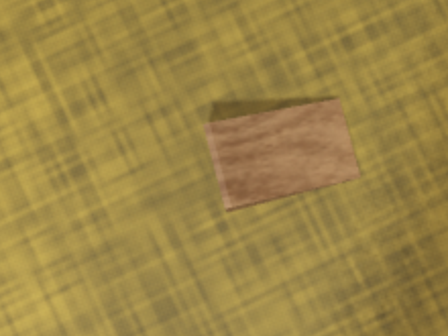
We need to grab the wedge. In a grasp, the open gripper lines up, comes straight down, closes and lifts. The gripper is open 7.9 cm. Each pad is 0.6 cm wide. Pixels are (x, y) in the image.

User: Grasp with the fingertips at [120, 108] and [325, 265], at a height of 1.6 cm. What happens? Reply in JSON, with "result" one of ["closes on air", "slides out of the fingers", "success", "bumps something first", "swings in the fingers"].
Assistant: {"result": "slides out of the fingers"}
